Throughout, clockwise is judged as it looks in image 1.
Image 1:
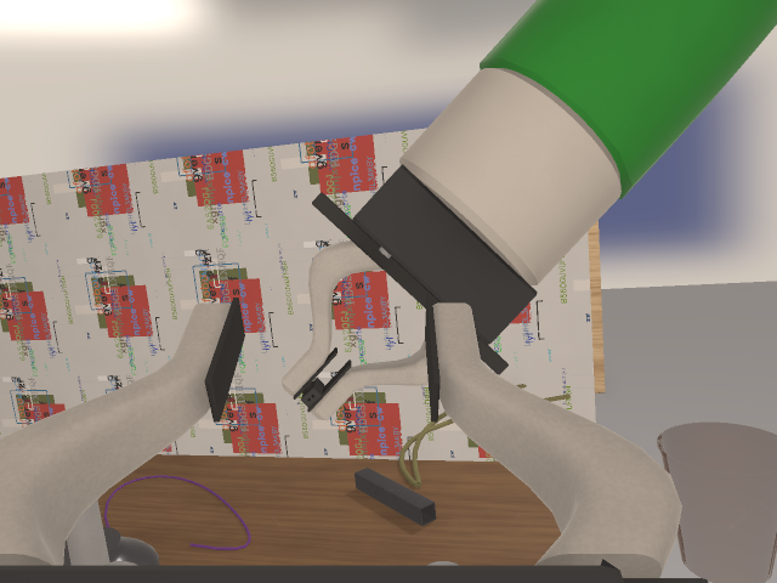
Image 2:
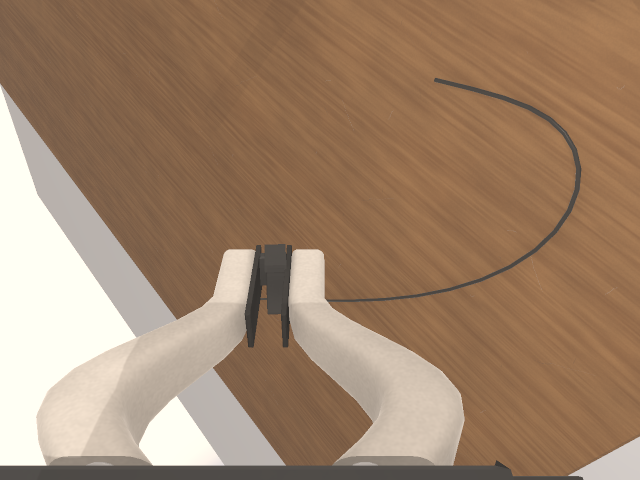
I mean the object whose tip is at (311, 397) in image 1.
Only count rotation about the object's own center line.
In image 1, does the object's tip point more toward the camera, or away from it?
toward

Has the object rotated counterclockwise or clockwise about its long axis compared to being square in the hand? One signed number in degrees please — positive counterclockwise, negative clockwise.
-5
